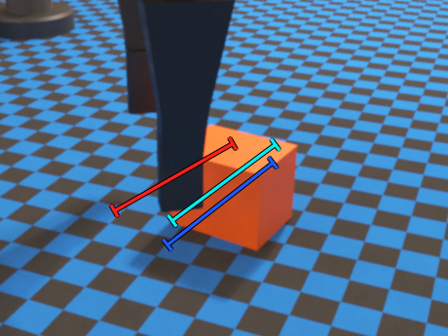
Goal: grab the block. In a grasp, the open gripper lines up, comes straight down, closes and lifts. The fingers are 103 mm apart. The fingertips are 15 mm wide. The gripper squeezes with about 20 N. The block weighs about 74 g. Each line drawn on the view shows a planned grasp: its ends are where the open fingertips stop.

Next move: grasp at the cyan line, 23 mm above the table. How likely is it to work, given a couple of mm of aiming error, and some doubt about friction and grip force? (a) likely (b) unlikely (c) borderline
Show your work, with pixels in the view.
Open fingertips: [172, 220] and [275, 144]
Way in: clear.
The fingers overlap it by 18 mm from their tips.
Width at the pads: 39 mm
Once gripped, the pads press on it head-on.
Weight: about 74 g
Center of mass: [232, 184], 2 mm horizontally from the middle of where it's gripped
The pads can hold that.
Answer: a
